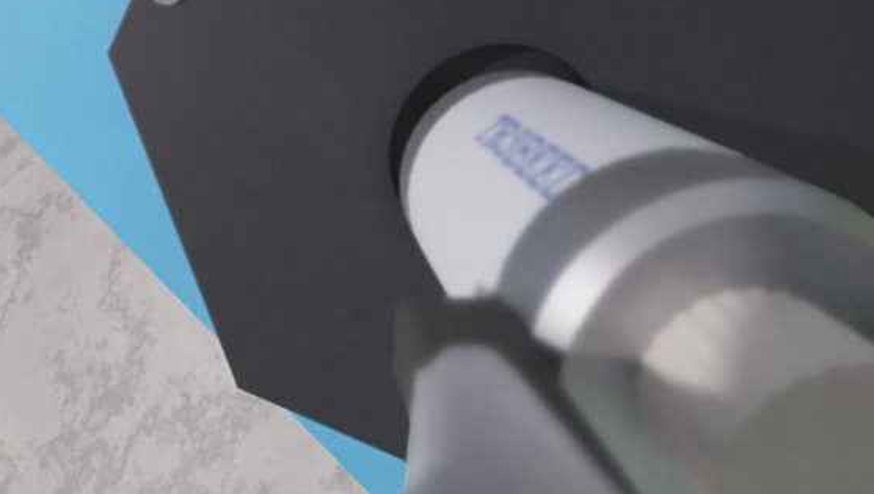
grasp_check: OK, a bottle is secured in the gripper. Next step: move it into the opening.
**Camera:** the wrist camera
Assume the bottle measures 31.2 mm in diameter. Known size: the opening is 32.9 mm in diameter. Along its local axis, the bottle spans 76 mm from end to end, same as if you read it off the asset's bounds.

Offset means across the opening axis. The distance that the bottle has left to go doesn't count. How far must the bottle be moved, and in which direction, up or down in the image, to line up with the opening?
2.2 mm up
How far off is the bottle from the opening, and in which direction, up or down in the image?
2.2 mm down
